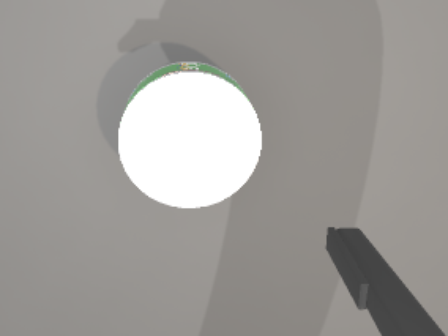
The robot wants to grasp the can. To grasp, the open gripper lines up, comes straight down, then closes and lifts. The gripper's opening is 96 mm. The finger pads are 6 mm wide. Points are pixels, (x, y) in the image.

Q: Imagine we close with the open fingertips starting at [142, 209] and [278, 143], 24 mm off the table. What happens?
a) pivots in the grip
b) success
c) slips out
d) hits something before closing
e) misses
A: c
